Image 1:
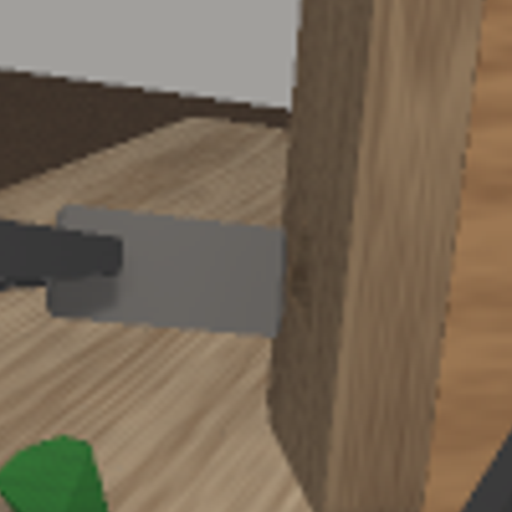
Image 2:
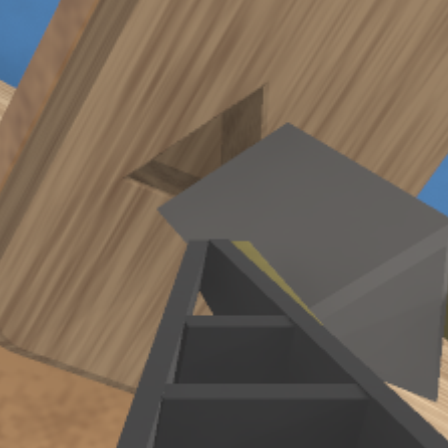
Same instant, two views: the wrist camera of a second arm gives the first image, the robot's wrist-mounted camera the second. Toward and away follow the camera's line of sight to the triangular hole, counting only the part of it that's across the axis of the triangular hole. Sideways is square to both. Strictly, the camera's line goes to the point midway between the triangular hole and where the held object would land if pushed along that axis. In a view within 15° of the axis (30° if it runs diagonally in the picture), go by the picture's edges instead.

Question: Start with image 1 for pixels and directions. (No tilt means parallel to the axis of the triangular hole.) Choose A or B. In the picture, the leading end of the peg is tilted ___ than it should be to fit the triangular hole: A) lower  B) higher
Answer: A
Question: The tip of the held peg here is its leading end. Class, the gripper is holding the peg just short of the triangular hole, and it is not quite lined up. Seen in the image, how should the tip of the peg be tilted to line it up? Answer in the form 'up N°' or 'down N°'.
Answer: up 6°
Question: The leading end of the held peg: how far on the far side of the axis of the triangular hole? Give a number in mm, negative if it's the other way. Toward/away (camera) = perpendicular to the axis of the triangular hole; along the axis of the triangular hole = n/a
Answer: -1.5
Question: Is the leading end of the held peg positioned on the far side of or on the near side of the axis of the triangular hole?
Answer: near side
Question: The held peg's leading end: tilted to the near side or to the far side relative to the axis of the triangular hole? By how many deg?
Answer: near side, 1 degree
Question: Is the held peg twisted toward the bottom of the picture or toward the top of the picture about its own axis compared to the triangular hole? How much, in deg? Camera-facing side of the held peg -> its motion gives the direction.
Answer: down, 1 degree
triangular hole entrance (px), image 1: [301, 275]
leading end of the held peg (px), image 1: [279, 288]
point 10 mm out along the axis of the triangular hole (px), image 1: [229, 275]
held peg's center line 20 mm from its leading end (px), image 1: [130, 273]
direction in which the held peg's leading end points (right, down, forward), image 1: [0.96, 0.12, 0.26]
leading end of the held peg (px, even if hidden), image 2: [239, 196]
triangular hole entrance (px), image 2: [216, 166]
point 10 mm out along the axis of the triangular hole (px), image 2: [253, 206]
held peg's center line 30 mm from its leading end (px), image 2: [388, 324]
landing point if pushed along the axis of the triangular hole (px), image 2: [227, 182]
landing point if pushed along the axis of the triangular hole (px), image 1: [303, 288]
